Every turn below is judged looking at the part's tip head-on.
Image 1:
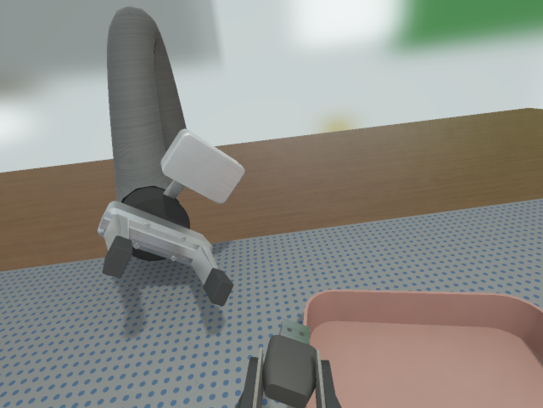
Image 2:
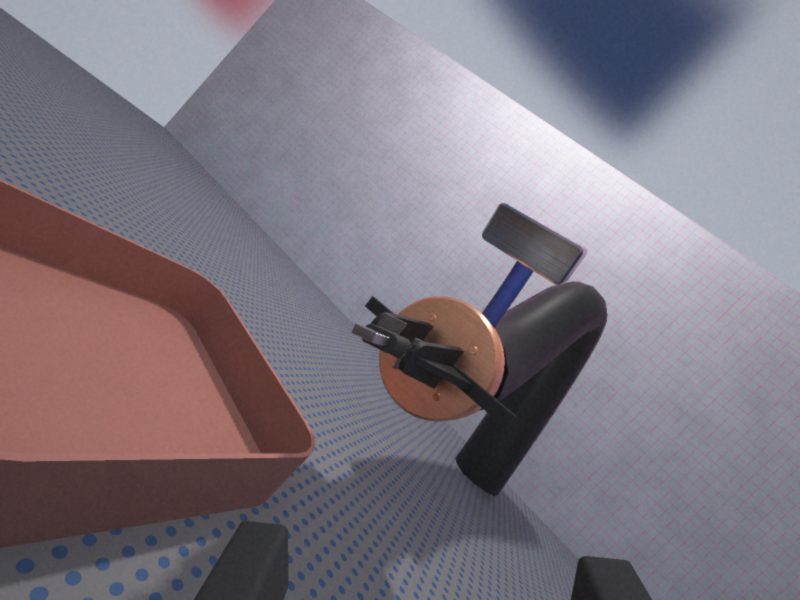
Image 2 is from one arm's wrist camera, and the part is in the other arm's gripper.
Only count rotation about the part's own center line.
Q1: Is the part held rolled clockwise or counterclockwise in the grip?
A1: Counterclockwise
